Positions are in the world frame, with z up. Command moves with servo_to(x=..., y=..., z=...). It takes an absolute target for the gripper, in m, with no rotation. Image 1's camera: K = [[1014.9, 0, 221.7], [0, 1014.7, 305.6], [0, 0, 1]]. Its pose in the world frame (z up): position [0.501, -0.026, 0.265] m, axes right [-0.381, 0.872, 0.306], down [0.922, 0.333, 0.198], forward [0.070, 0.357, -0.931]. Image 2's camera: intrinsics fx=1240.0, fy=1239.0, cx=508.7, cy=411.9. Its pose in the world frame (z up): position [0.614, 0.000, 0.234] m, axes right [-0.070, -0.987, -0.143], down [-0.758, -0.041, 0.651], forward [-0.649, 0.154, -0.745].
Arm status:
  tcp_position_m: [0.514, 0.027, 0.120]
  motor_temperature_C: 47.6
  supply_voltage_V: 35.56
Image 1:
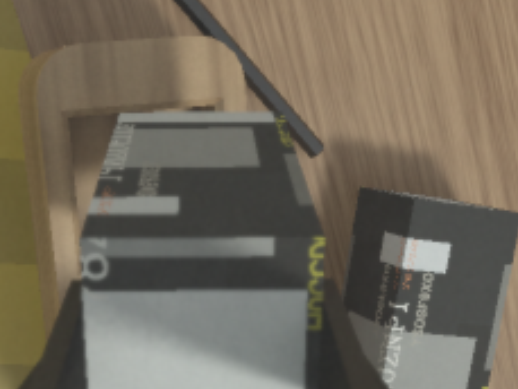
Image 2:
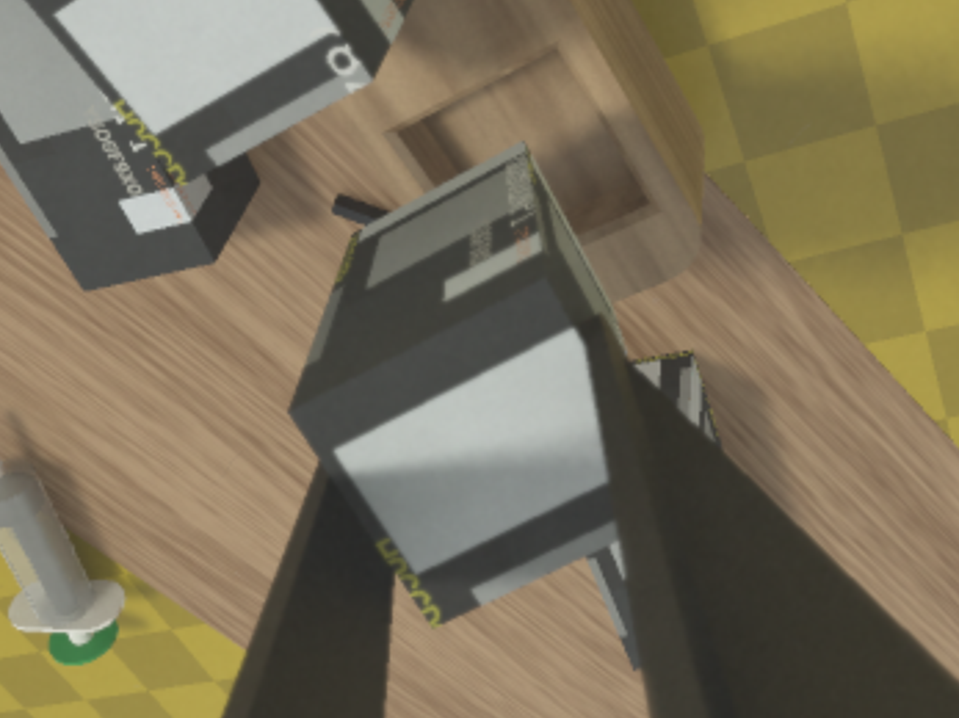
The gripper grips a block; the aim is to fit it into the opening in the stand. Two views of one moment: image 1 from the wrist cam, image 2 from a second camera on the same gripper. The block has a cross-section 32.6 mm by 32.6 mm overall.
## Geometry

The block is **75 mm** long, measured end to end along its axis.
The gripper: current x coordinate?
0.514 m
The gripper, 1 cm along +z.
servo_to(x=0.514, y=0.027, z=0.130)
